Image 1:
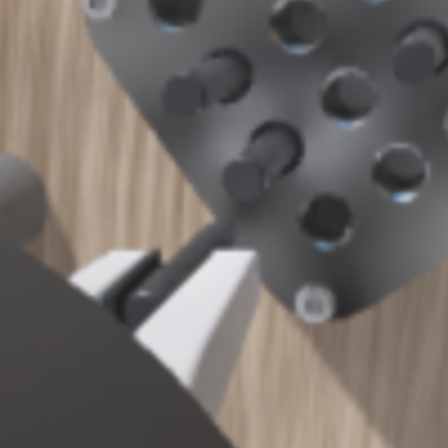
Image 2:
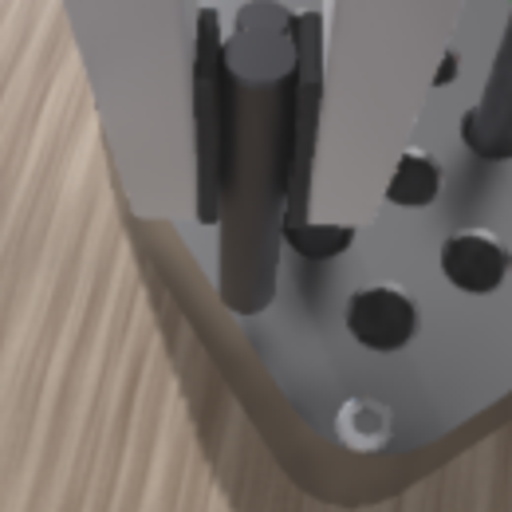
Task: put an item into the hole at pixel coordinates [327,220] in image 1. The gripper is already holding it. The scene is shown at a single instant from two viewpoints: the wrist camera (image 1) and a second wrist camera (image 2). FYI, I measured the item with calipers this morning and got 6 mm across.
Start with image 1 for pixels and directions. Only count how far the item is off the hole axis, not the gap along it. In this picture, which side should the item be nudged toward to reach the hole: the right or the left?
It should be nudged toward the right.
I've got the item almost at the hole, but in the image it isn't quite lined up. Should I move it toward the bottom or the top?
top
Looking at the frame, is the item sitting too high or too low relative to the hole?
Too low
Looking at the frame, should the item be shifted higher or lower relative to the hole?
Higher
